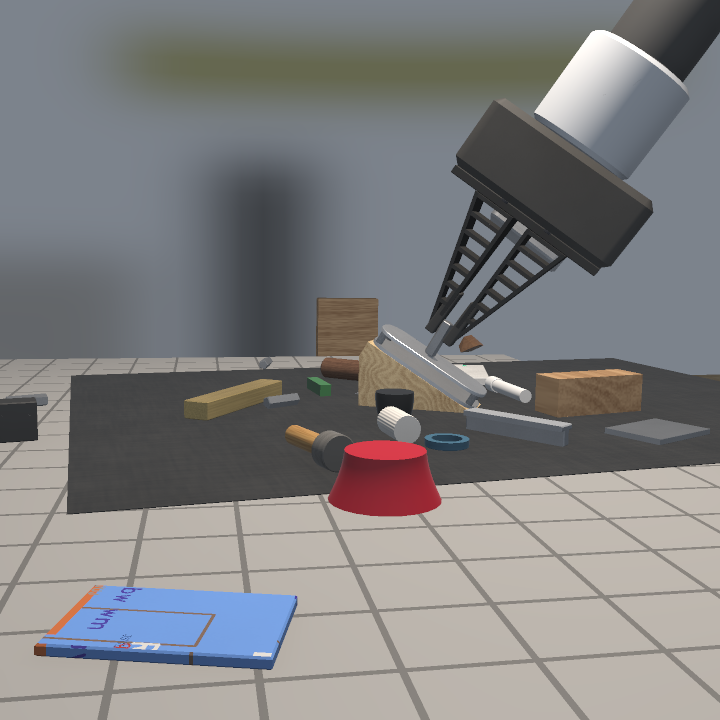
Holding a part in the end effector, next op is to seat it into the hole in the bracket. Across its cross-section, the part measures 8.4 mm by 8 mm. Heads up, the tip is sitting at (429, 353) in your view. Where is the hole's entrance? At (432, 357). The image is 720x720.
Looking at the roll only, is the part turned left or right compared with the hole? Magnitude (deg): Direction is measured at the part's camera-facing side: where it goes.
Unclear from this view: somewhere between 20 degrees left and 19 degrees right. I'd look again from closer, or from another side.

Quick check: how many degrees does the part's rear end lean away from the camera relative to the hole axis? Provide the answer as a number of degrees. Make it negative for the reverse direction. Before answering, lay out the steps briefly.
If it were straight, the part would be seen about 78° from end-on
It's seen about 75° from end-on
Its rear end leans 78 - 75 = 3° towards the camera, so its tip points away from the camera
So: -3

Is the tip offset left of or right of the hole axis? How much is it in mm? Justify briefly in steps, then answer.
Tip at (429, 353), hole at (432, 357)
Gap along the axis ≈ 1.5 mm
Pushed straight in, it lands at (428, 355)
Its miss has a component of 4.5 px left
Scale that way ≈ 1.43 px/mm
Offset = 4.5 / 1.43 = 3.1 mm
So: Left, 3.1 mm

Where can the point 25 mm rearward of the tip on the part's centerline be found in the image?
(447, 323)

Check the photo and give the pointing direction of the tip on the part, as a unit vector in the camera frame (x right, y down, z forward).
[-0.47, 0.83, 0.30]

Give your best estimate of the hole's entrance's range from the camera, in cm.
60.7 cm
